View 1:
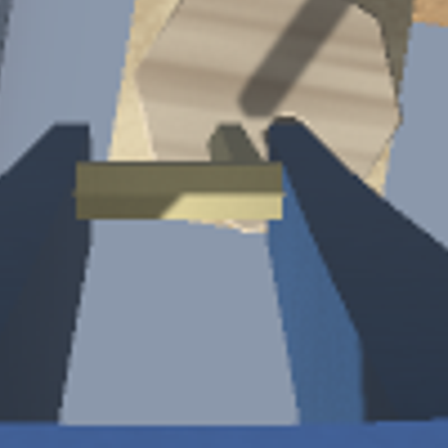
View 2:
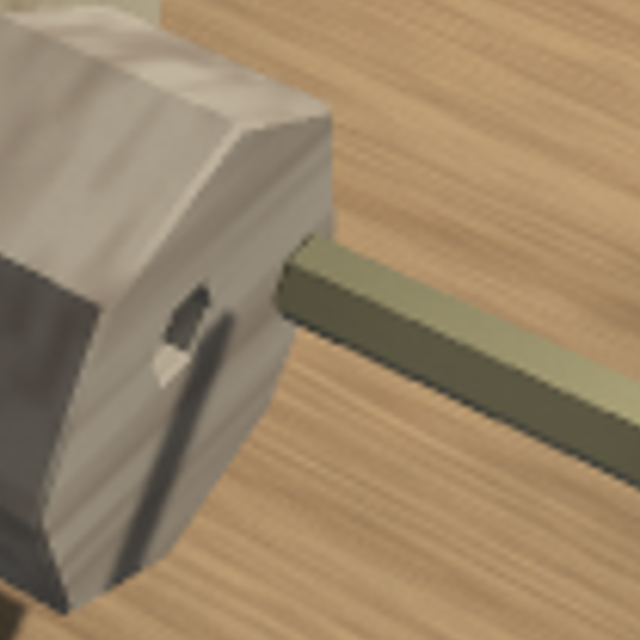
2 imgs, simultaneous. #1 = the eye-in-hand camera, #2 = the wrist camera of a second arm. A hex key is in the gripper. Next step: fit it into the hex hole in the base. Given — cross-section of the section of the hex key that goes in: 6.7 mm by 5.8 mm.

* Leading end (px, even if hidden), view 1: (229, 143)
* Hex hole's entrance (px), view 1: (287, 137)
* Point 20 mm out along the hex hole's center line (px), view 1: (299, 149)
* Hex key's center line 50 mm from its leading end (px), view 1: (248, 188)
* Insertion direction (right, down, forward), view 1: [0.00, 0.03, 1.00]
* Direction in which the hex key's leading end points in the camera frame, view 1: [0.00, 0.02, 1.00]
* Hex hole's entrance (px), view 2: (183, 334)
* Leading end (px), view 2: (294, 273)
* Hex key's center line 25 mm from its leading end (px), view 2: (618, 427)
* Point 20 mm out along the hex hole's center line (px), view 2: (439, 462)
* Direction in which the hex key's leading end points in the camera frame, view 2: [-0.83, -0.45, 0.34]
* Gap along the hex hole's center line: 4 mm
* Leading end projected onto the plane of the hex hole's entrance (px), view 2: (250, 252)
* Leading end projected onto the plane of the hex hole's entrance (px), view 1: (228, 141)
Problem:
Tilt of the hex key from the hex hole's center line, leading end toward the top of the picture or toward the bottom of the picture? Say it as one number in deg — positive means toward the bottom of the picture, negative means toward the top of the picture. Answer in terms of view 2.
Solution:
0
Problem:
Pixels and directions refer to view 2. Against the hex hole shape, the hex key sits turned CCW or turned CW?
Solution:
CCW
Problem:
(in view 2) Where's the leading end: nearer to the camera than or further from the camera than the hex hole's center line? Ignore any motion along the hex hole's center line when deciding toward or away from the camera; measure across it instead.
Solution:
Further
